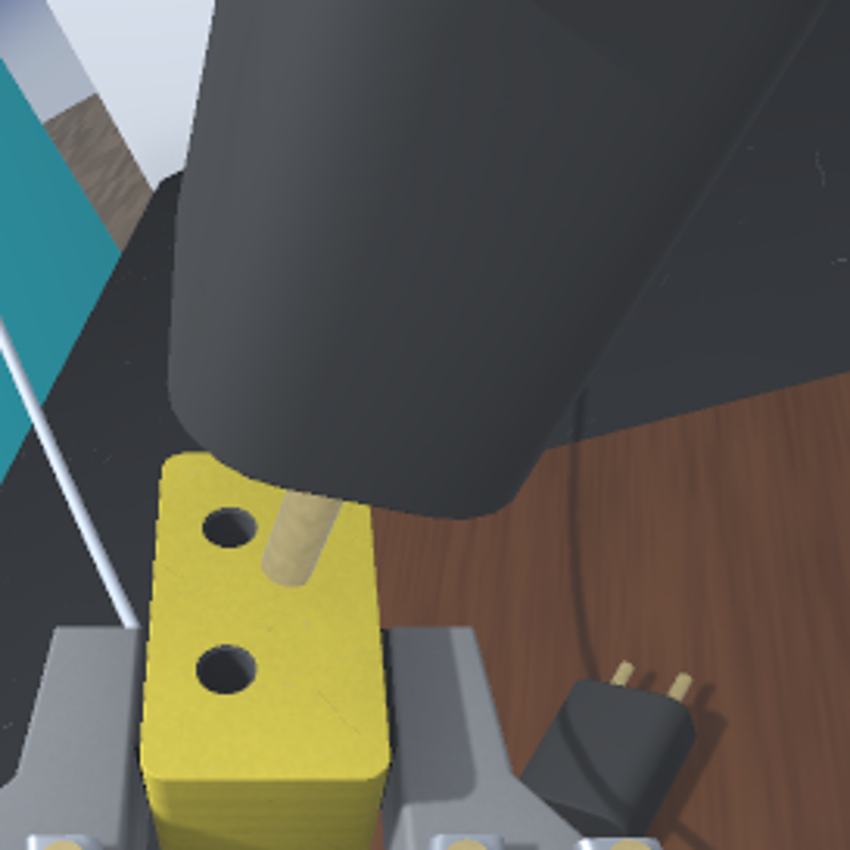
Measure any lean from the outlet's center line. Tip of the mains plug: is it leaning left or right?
Left.
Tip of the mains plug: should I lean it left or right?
Right.
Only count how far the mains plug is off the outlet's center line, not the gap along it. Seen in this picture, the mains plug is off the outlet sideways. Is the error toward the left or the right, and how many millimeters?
Toward the right, 5 mm
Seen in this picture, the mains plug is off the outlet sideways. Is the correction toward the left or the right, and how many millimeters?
Toward the left, 5 mm
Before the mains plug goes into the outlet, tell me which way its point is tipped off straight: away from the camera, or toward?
Toward
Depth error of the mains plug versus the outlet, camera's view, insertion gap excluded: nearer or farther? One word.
nearer
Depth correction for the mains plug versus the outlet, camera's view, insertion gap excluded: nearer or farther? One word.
farther
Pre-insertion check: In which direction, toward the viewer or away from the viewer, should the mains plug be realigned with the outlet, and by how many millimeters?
Away from the viewer, 1 mm
